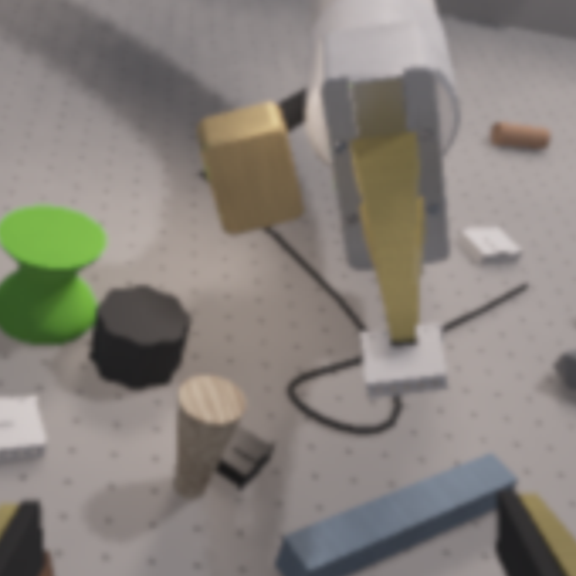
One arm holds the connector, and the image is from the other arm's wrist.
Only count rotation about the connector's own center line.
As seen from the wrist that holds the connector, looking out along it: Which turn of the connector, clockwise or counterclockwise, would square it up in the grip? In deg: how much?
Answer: counterclockwise, 1.7 degrees
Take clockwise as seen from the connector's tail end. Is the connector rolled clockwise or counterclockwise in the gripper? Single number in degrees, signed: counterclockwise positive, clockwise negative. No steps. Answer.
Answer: -1.7
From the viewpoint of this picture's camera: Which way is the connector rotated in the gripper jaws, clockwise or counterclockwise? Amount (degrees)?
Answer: counterclockwise, 1.7 degrees
